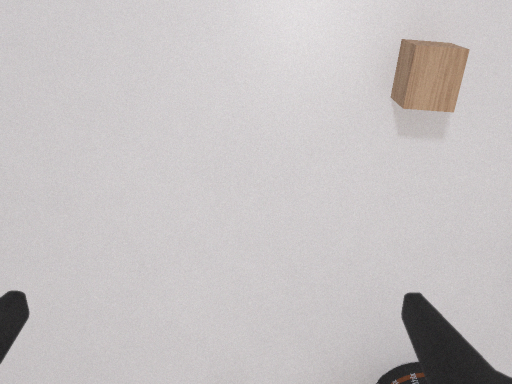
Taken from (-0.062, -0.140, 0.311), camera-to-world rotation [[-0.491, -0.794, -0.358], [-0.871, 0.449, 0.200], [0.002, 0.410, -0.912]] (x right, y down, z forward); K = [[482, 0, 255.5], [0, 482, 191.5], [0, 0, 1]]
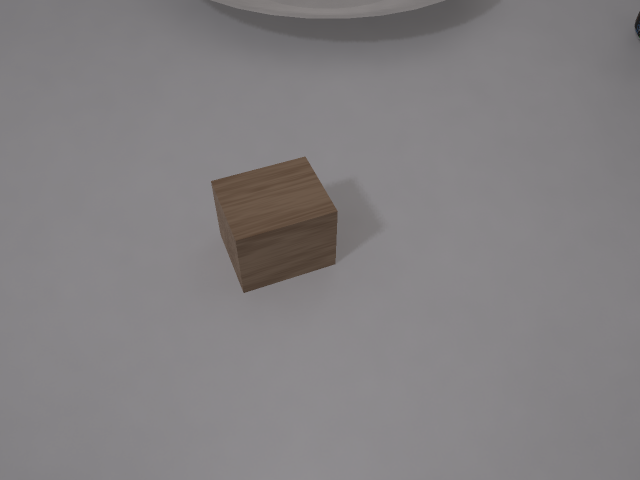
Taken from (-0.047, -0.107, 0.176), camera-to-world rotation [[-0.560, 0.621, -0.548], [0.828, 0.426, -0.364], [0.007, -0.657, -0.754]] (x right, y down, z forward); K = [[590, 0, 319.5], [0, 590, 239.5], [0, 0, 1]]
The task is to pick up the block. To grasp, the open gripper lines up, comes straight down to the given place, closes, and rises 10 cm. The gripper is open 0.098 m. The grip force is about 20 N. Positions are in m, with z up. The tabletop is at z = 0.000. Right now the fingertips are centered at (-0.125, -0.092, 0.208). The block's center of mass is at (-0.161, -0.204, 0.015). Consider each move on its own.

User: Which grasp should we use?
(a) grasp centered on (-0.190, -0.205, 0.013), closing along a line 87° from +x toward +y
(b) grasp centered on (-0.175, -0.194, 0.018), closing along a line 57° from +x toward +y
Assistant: (b)
